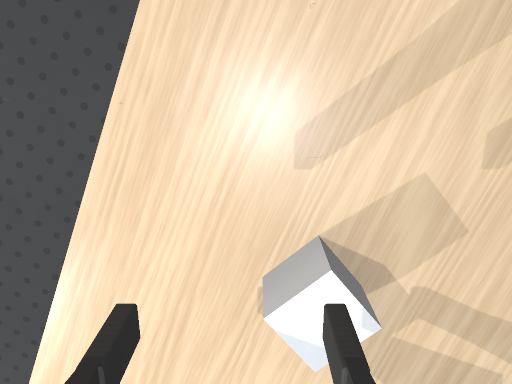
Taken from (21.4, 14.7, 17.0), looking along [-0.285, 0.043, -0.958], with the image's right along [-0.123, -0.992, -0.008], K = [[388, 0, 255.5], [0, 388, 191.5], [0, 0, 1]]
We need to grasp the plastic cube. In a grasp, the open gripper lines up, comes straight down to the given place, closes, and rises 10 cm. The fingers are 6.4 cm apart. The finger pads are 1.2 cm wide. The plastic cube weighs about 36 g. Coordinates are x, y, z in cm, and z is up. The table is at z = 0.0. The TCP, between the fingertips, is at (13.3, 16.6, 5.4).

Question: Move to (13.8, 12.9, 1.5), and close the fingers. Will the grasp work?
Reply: No.

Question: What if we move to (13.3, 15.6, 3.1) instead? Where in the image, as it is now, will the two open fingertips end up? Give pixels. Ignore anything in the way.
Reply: (181, 284) and (340, 284)

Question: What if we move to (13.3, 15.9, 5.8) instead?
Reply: (157, 326) and (347, 326)

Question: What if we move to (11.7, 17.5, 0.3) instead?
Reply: (159, 287) and (290, 287)
